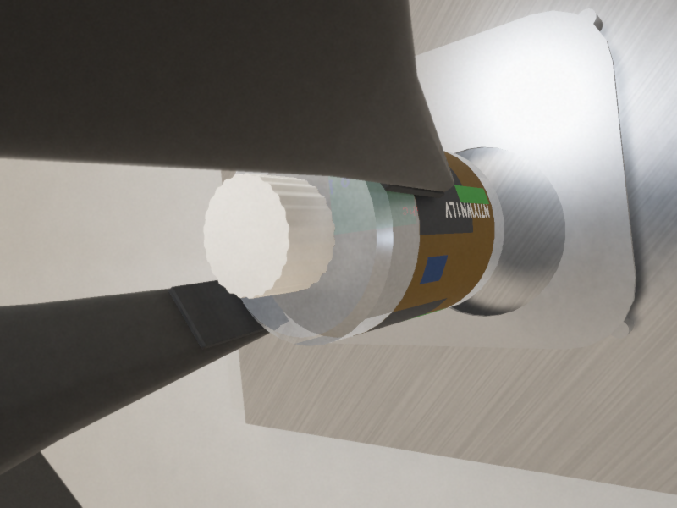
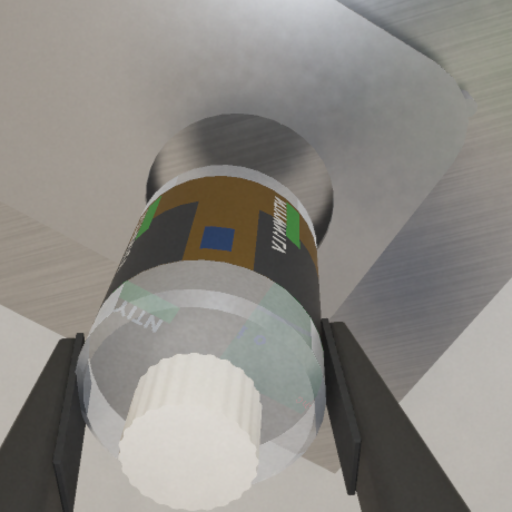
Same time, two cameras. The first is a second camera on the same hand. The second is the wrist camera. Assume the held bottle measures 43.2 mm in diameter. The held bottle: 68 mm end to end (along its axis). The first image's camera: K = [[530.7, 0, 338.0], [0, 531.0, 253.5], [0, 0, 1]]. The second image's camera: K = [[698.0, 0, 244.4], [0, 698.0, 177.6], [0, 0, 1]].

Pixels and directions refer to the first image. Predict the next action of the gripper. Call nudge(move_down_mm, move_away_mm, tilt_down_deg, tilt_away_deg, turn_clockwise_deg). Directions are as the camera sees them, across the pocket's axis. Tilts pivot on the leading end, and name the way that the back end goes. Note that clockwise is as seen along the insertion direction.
nudge(1.3, -1.9, 0, 0, 0)
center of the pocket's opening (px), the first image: (476, 232)
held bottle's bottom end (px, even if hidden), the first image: (429, 230)
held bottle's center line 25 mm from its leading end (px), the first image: (379, 231)
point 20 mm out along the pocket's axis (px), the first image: (448, 234)
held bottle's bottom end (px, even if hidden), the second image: (226, 244)
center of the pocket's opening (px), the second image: (238, 203)
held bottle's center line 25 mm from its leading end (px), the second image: (216, 302)
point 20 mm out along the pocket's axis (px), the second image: (232, 237)
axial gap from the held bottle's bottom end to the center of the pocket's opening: 27.4 mm
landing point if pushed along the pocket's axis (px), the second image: (235, 196)
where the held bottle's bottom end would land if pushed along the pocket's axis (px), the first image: (470, 228)
